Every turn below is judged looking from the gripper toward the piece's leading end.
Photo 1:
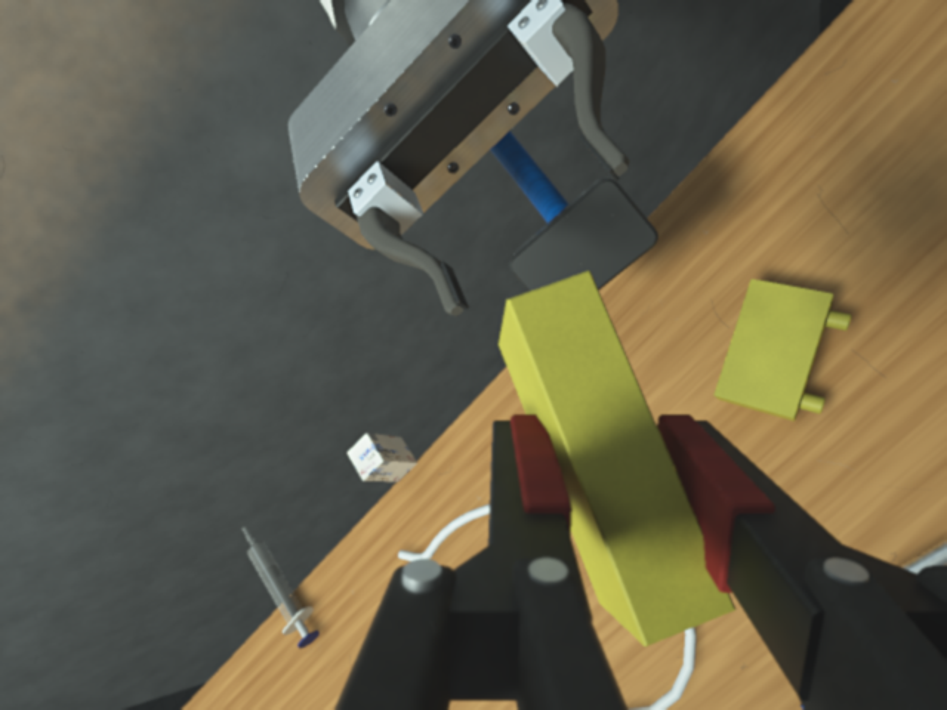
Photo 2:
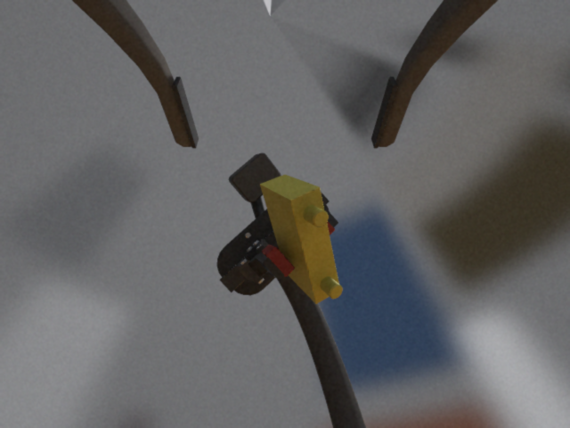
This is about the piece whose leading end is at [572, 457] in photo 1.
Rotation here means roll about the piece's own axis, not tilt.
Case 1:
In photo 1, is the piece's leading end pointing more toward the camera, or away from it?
away

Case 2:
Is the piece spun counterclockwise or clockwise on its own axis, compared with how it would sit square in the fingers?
counterclockwise

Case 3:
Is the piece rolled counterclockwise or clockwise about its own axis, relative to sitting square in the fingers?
counterclockwise
